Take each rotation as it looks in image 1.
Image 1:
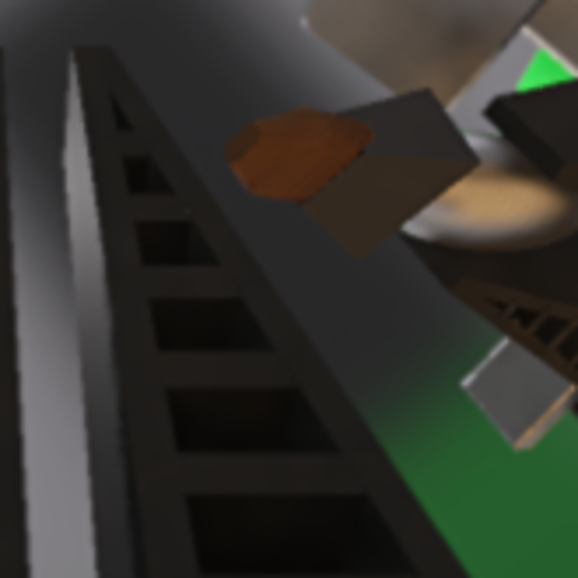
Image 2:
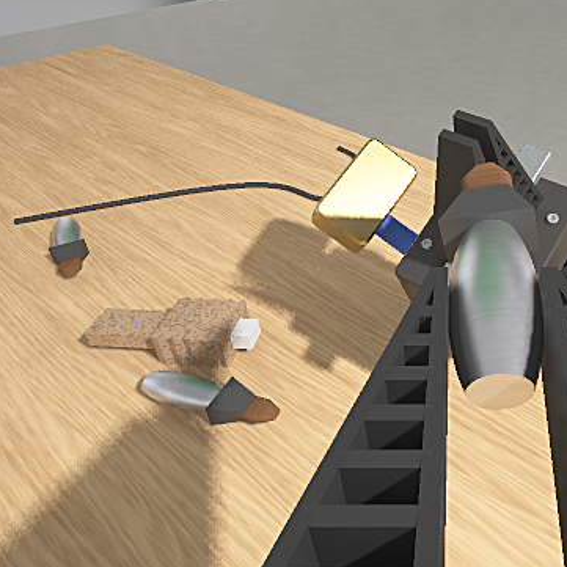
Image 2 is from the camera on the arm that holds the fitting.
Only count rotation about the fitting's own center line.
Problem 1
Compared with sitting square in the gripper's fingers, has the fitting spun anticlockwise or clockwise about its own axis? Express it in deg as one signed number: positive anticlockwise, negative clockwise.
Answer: -10
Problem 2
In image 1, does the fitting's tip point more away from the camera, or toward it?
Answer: Toward
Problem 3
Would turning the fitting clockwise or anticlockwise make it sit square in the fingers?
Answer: Anticlockwise
